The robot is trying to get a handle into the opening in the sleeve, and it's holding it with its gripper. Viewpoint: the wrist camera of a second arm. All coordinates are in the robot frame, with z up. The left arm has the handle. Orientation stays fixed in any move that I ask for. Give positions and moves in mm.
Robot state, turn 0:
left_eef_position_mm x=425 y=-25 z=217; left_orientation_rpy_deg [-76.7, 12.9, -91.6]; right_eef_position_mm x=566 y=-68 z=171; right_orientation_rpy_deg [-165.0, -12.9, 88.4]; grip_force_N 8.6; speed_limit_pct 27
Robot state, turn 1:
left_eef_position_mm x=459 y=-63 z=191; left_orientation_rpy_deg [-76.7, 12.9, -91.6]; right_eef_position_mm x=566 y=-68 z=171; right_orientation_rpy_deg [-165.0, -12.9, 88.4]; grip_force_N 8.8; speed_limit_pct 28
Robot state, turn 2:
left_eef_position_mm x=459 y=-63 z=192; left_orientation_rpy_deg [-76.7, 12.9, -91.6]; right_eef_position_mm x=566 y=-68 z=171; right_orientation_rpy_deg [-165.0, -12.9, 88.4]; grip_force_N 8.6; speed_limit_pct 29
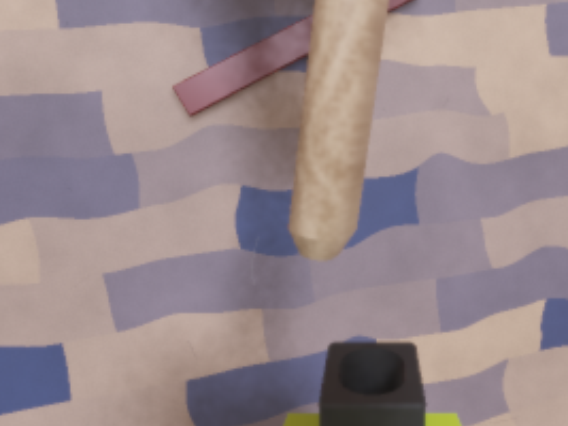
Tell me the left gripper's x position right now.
459 mm
